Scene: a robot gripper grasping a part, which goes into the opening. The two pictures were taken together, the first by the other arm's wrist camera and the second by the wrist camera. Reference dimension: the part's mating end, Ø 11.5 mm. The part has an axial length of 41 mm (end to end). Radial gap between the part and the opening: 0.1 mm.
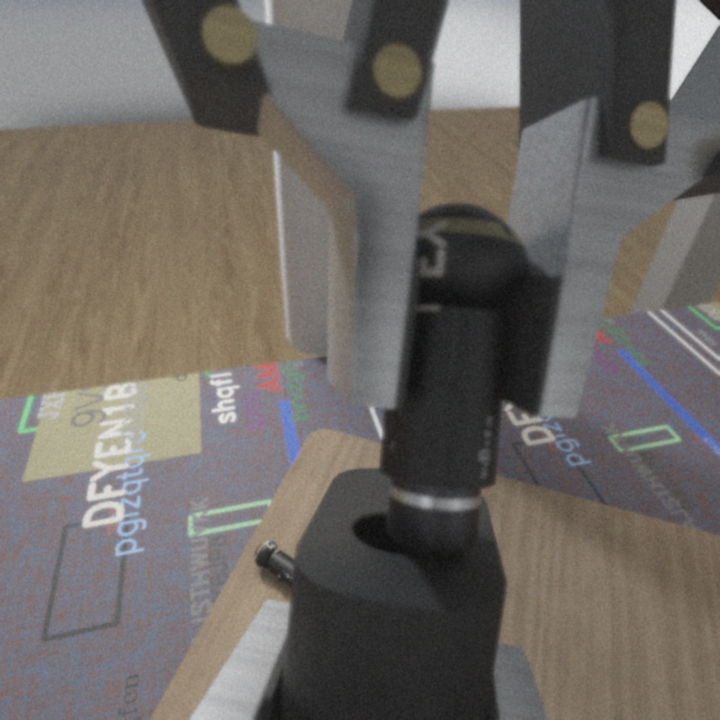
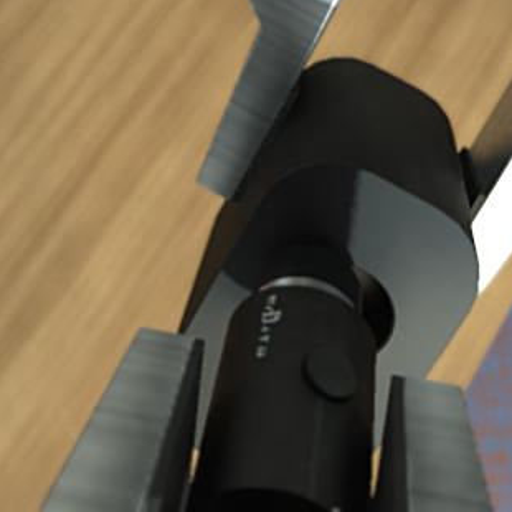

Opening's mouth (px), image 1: (396, 531)
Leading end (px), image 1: (431, 536)
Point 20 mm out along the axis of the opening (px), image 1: (415, 383)
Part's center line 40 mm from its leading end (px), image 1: (457, 223)
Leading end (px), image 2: (308, 286)
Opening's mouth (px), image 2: (337, 314)
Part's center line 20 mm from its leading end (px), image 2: (285, 457)
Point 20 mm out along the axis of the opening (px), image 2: (328, 463)
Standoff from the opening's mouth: 0.9 mm
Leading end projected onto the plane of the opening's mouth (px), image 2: (308, 281)
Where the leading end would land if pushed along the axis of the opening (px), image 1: (430, 543)
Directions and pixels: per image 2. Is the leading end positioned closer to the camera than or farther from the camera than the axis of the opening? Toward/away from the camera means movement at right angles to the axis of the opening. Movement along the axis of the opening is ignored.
Closer
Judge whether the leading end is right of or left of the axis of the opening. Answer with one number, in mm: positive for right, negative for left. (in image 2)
-3.4
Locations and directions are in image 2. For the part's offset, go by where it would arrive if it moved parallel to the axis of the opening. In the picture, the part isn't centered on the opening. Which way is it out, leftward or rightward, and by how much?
Leftward, 3.4 mm
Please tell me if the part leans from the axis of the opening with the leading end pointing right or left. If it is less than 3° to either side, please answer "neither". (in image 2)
neither
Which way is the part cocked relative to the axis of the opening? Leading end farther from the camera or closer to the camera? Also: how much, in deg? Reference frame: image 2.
Closer, 8°
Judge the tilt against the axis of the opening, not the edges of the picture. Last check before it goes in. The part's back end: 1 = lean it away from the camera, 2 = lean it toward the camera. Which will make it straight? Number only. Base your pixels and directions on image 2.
2
